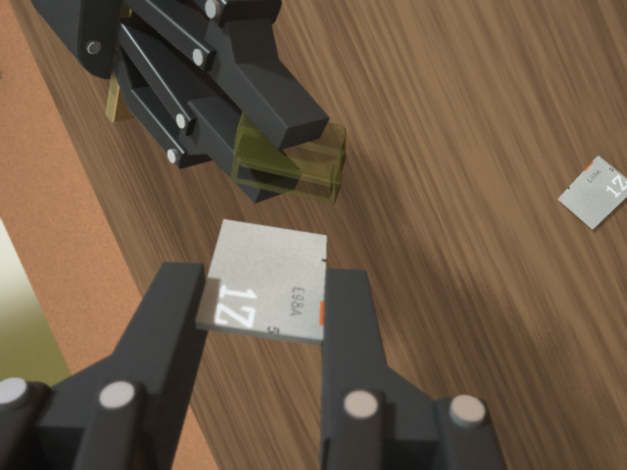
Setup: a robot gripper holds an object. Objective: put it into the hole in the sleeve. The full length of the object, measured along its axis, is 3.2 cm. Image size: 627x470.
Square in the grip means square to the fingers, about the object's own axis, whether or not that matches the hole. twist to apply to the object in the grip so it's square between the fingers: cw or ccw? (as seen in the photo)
ccw
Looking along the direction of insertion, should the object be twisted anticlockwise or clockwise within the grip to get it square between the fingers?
anticlockwise
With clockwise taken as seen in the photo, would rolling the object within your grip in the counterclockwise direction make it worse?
No
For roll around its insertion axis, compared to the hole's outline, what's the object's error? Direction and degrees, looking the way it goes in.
Counterclockwise 4°
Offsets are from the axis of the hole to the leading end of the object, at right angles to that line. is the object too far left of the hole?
yes
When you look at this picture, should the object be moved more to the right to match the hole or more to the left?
right
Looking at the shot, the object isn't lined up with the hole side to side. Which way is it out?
Left
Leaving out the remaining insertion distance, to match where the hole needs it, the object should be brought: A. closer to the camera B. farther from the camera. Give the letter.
B
